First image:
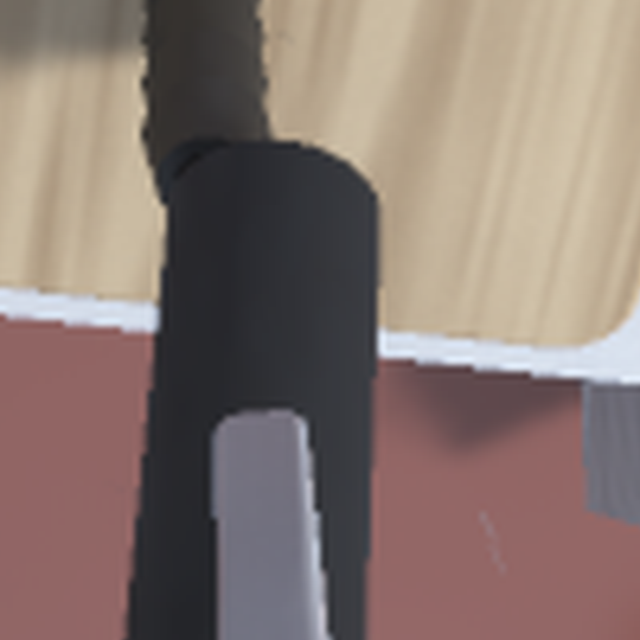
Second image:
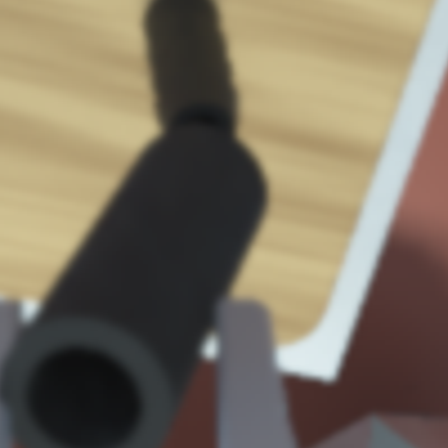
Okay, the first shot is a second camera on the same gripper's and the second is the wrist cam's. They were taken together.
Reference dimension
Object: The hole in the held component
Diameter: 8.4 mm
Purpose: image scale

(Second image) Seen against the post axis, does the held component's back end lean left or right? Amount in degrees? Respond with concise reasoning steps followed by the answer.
Leading end at (199, 190)
30 mm back along its center line: (122, 330)
If it were straight, that would be at (231, 373)
The difference has a component of 98.4 px left
At about 13.4 px/mm, that's 98.4 / 13.4 = 7.3 mm
Its back end leans asin(7.3 / 30) = 14° that way, so its leading end points right
So: left, 14 degrees
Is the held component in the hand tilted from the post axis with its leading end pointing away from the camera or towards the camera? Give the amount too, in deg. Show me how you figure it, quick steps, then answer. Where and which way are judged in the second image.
Leading end at (199, 190)
30 mm back along its center line: (122, 330)
If it were straight, that would be at (231, 373)
The difference has a component of 53.1 px towards the camera
At about 11.36 px/mm, that's 53.1 / 11.36 = 4.7 mm
Its back end leans asin(4.7 / 30) = 9° that way, so its leading end points away from the camera
So: away, 9 degrees
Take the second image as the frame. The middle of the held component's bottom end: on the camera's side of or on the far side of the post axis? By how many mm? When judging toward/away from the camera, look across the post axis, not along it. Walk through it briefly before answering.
The second image: leading end at (199, 190), post at (202, 134)
The first image: leading end at (274, 211), post at (207, 182)
Let g be the gap along the axis, d the offset away from the second image's camera, and s the offset to the right in the second image
s ≈ -1.1 mm
In the second image it looks 4.8 mm out along the axis: 0.44 g + 0.9 d + 0.01 s = 4.8
In the first image it looks 1.8 mm out along the axis: 0.49 g - 0.22 d - 0.84 s = 1.8
Solving: g = 3.4 mm, d = 3.7 mm
So: far side, 3.7 mm
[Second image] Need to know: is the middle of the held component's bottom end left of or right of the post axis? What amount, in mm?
left, 1.1 mm
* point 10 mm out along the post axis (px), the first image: (210, 270)
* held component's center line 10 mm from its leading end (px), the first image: (265, 340)
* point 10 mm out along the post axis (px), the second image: (212, 185)
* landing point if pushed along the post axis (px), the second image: (196, 173)
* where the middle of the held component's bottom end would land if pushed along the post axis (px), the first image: (272, 182)
